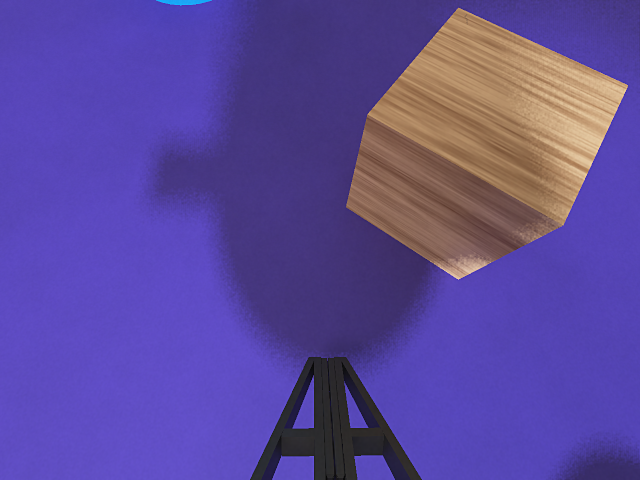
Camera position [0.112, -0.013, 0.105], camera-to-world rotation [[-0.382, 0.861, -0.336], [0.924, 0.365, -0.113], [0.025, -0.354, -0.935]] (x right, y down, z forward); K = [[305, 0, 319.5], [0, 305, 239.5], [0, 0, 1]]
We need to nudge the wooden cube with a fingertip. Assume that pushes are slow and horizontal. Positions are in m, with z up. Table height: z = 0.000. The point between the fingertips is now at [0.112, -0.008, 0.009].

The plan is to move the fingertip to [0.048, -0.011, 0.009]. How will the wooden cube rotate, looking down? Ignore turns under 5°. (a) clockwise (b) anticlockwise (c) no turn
a
